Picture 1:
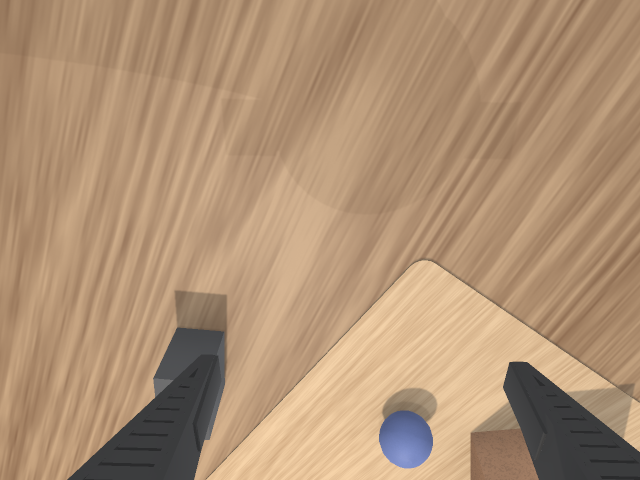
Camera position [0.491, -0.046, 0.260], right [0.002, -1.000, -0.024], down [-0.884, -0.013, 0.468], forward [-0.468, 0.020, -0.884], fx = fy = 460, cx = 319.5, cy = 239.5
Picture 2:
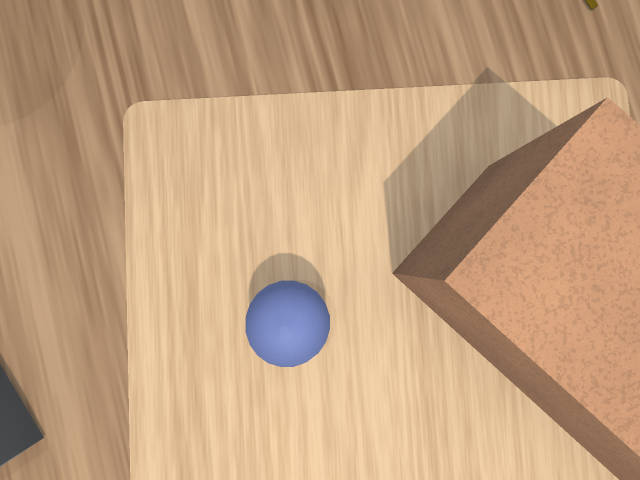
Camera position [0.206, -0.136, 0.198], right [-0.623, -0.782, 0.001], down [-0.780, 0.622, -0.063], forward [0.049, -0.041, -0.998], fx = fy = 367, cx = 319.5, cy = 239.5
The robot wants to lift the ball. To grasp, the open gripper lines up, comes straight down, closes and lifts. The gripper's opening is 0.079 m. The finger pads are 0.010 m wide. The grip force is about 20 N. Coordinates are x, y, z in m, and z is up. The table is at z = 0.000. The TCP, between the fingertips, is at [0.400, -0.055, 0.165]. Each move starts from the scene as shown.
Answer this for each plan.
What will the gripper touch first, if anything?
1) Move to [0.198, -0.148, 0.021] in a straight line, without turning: The ball
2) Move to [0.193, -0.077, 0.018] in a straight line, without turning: The ball
